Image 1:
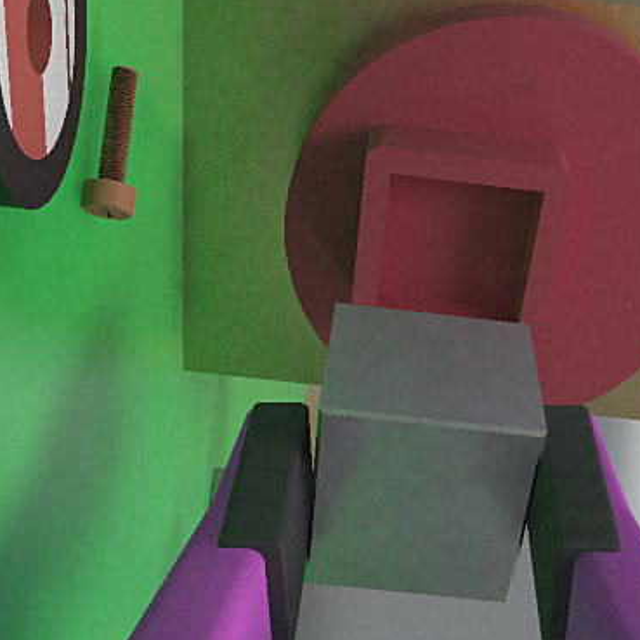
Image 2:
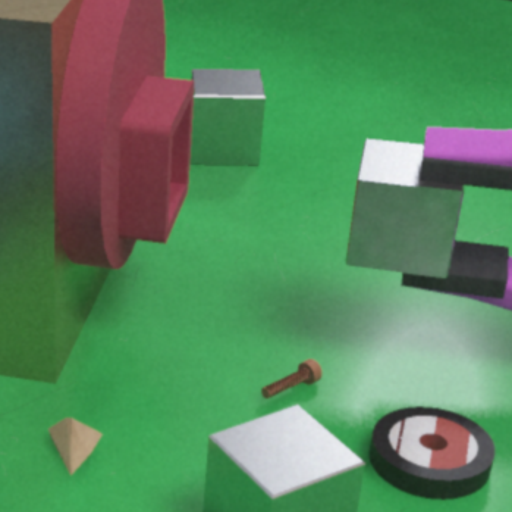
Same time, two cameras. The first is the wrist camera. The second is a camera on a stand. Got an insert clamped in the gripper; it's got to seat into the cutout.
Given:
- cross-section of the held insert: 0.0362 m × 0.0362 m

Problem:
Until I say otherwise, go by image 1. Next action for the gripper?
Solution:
Move the insert 8.6 mm to the right and 0.7 mm further from the camera. Then guide it straight in.
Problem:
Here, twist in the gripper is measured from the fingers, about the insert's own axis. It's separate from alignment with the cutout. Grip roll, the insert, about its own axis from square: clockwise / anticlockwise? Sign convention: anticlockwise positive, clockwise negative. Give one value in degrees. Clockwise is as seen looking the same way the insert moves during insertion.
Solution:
-7
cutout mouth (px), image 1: x=456, y=254
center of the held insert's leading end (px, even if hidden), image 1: x=420, y=394
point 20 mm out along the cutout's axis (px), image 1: x=458, y=289
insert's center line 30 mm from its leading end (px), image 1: x=419, y=483
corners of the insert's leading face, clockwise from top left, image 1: x=339, y=304, x=524, y=325, x=494, y=476, x=325, y=458
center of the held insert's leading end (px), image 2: x=354, y=201
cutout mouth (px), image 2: x=179, y=161
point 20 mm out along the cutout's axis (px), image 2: x=230, y=167
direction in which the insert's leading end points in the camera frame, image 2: [-0.97, -0.15, 0.21]
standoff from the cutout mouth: 69.2 mm
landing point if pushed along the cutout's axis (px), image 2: x=179, y=181
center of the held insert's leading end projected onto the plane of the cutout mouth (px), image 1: x=422, y=253
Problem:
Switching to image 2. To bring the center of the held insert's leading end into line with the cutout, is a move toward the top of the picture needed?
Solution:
yes
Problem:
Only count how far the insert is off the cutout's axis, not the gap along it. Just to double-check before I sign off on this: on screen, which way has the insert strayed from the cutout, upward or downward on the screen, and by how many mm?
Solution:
Downward, 7.5 mm
